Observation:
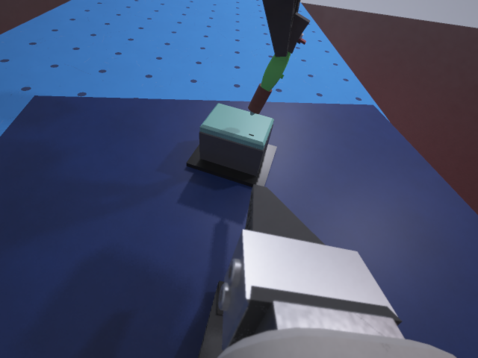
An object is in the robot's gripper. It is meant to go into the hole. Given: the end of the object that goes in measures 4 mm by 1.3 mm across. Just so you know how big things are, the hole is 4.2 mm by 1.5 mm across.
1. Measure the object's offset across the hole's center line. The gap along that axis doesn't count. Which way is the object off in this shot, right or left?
It's off to the left.

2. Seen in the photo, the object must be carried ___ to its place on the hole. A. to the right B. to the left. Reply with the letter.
A

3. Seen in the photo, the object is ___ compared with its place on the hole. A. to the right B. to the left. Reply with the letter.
B

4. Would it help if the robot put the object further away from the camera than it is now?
No

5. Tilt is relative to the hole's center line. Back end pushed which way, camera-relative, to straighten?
Away from the camera.

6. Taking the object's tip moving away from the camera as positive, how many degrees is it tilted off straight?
4°

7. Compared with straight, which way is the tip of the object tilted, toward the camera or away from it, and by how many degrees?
Away from the camera, 4°

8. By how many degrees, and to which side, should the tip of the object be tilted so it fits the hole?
15° to the right

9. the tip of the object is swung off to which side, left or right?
left

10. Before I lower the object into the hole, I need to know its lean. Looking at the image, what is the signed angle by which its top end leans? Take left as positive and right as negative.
-15°
